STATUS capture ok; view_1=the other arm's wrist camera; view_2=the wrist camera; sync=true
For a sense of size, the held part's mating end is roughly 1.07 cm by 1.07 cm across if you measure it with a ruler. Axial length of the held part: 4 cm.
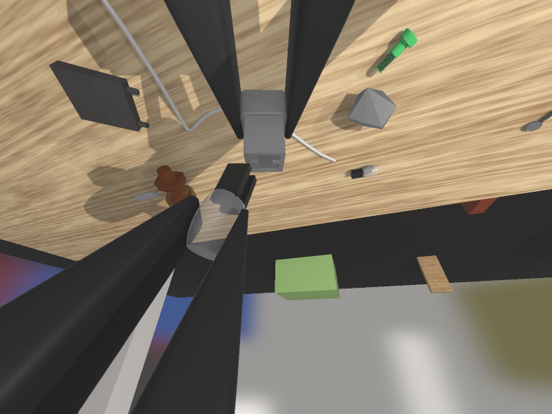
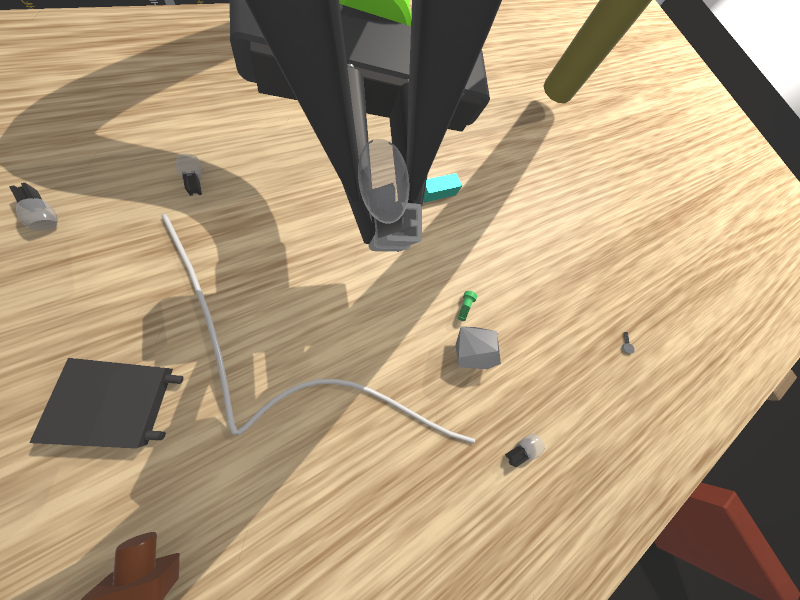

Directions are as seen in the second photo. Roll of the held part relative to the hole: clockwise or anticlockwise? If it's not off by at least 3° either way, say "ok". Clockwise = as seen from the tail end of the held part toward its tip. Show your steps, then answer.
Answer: Across its tip, its midline runs from (374, 228) to (396, 220)
Matched to the hole, that would run from (374, 225) to (397, 224)
So it's rolled about 17° anticlockwise
Answer: anticlockwise
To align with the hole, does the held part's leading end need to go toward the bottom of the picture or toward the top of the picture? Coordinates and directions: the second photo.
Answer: up
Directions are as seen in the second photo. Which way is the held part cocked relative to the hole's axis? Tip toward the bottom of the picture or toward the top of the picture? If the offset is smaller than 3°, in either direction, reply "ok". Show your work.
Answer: Tip at (385, 224)
30 mm back along its center line: (383, 183)
If it were straight, that would be at (410, 206)
The difference has a component of 23.2 px toward the top of the picture
At about 3.03 px/mm, that's 23.2 / 3.03 = 7.7 mm
Its tail end leans asin(7.7 / 30) = 15° that way, so its tip points toward the bottom of the picture
Answer: down
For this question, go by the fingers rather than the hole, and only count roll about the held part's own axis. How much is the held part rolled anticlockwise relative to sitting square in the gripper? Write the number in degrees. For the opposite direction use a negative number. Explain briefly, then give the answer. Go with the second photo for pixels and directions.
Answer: Across its tip, its midline runs from (374, 228) to (396, 220)
Square in the fingers, that would run from (374, 224) to (397, 224)
So it's rolled about 18° anticlockwise
Answer: 18
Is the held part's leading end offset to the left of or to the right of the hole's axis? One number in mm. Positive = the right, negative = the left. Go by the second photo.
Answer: -10.0
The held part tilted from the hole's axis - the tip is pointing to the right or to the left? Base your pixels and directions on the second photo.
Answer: right
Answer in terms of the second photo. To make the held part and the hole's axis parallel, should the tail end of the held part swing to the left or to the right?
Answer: right
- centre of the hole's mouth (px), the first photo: (264, 163)
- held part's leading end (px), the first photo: (243, 171)
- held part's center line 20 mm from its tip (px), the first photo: (227, 207)
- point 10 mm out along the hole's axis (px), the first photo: (265, 183)
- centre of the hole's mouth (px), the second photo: (404, 222)
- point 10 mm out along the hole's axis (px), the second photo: (412, 217)
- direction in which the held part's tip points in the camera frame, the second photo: [-0.03, 0.18, 0.98]
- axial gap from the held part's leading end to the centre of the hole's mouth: 2.8 mm
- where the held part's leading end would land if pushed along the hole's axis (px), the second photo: (383, 225)
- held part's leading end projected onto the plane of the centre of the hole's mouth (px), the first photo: (243, 166)
